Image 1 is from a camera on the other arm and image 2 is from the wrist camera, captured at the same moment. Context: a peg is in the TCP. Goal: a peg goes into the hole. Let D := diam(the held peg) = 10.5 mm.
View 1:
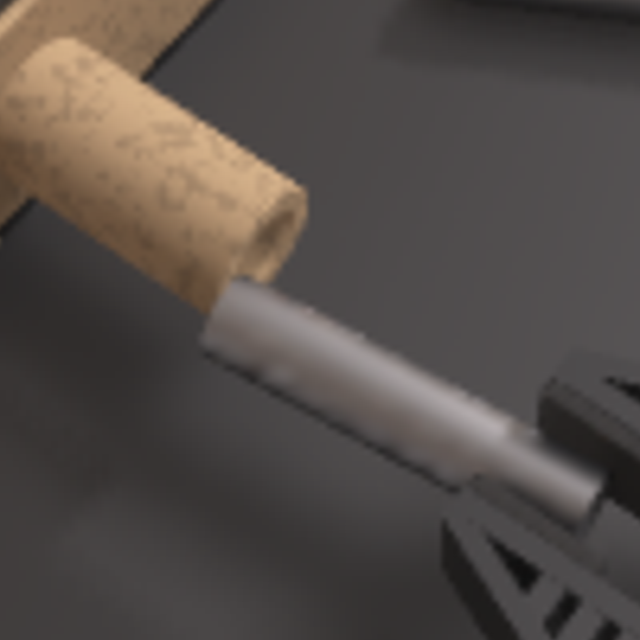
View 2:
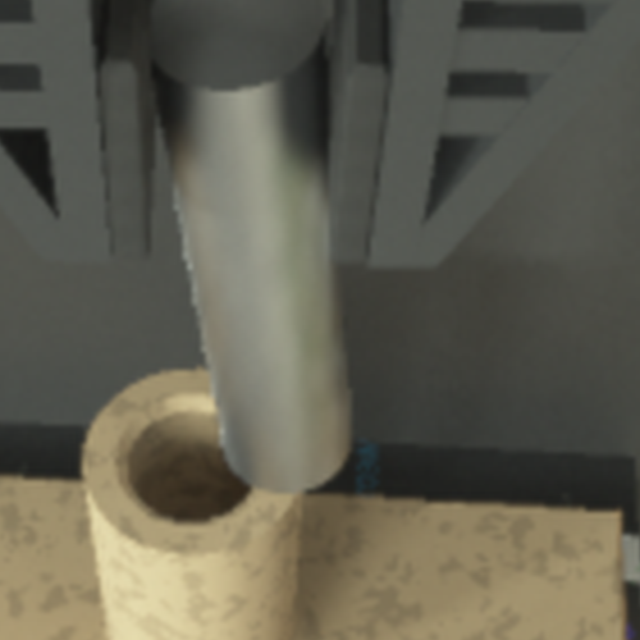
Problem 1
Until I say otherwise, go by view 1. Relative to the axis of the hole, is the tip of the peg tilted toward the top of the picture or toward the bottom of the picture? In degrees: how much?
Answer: 6° down
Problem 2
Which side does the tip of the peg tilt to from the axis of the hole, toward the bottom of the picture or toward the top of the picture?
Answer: down
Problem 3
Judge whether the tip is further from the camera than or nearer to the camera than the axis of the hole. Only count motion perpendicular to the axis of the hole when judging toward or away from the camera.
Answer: nearer
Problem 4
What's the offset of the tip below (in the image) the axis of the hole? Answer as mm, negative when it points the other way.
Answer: 7.8
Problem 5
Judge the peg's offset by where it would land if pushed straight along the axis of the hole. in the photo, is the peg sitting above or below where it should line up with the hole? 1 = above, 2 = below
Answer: 2
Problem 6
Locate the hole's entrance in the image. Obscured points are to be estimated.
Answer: (261, 256)
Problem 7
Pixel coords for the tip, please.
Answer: (226, 315)
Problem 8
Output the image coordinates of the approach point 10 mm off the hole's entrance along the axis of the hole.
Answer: (332, 303)
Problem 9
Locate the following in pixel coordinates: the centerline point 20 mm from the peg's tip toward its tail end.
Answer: (378, 398)
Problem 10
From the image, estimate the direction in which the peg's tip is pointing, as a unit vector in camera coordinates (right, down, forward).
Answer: [-0.84, -0.41, 0.34]
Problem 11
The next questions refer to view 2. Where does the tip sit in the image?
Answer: (286, 437)
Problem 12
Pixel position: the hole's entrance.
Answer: (193, 458)
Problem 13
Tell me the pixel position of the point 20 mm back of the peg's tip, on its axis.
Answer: (268, 292)
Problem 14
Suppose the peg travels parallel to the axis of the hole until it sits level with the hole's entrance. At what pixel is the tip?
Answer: (286, 442)
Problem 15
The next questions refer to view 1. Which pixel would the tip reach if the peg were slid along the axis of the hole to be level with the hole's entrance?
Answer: (221, 311)
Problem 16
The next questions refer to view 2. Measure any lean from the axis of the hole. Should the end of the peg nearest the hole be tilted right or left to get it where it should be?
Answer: left
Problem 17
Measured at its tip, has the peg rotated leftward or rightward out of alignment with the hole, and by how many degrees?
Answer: Rightward, 5°
